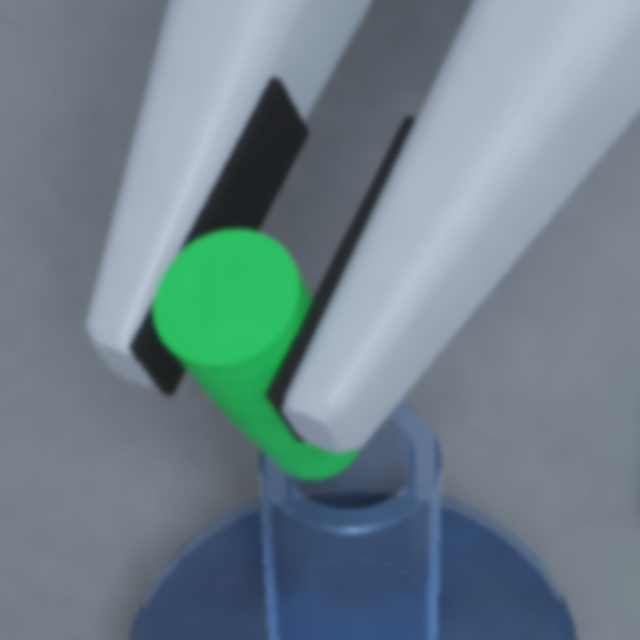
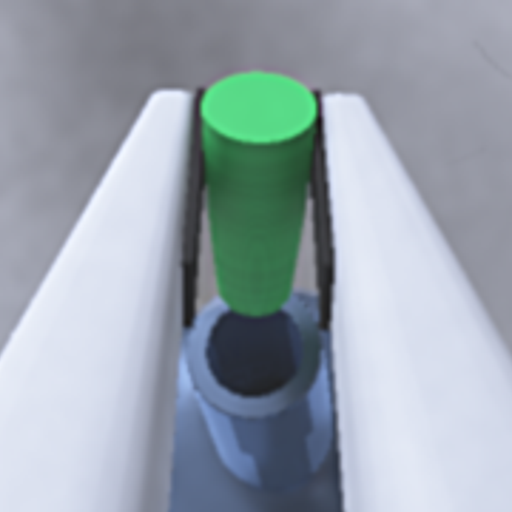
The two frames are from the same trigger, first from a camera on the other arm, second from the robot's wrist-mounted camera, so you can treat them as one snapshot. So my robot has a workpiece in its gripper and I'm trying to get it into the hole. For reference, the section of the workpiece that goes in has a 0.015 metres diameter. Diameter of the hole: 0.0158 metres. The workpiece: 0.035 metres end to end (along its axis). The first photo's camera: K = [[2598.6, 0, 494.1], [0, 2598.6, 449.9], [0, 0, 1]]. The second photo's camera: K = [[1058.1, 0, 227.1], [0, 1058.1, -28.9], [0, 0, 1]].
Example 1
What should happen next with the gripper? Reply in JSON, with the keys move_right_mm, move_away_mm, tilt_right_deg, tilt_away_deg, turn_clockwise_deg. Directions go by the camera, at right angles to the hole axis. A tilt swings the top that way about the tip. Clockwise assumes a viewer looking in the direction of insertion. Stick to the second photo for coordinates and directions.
{"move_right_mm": -2.3, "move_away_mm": -5.3, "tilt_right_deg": -10, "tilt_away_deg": -17, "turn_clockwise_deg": 0}
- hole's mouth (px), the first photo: (349, 457)
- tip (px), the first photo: (317, 432)
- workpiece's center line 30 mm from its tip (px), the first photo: (239, 317)
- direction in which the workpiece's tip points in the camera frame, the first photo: [0.21, 0.40, 0.89]
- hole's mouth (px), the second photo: (254, 348)
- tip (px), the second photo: (254, 286)
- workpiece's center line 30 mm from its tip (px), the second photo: (258, 133)
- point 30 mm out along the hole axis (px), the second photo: (232, 263)
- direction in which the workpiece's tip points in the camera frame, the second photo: [0.00, 0.87, 0.50]
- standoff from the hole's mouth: 10 mm
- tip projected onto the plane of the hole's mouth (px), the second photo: (260, 313)
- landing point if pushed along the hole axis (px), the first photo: (318, 487)
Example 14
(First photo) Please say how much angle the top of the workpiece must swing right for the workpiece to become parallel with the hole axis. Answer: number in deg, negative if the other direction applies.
15
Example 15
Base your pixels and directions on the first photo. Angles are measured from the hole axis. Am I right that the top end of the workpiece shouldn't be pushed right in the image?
No
